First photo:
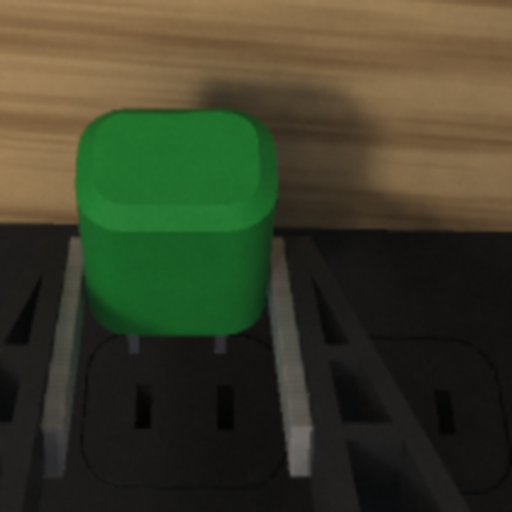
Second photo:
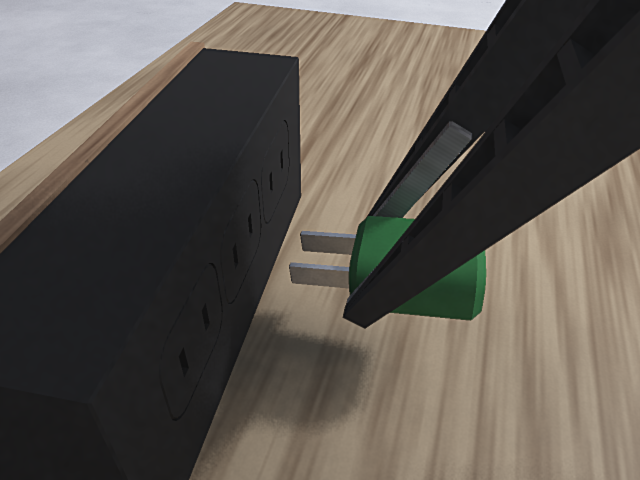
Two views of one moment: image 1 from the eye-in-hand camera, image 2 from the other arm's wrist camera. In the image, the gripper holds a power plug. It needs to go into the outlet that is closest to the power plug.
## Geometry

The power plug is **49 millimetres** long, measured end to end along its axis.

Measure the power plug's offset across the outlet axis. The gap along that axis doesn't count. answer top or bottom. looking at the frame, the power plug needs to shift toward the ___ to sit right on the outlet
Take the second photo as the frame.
top

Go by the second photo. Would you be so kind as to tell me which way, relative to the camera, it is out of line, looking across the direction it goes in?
Away from the camera

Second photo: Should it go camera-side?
Yes.

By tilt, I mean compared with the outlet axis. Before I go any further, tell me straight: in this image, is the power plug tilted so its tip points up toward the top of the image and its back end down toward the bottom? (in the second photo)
No

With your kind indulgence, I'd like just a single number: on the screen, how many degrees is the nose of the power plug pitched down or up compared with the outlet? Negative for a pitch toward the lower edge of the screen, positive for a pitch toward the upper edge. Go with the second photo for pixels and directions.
-4°

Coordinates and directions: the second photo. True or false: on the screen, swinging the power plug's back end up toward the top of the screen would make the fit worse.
True

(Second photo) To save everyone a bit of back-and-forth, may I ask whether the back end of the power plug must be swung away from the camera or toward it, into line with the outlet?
Away

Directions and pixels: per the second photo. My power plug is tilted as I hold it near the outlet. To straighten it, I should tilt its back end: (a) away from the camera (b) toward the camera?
a
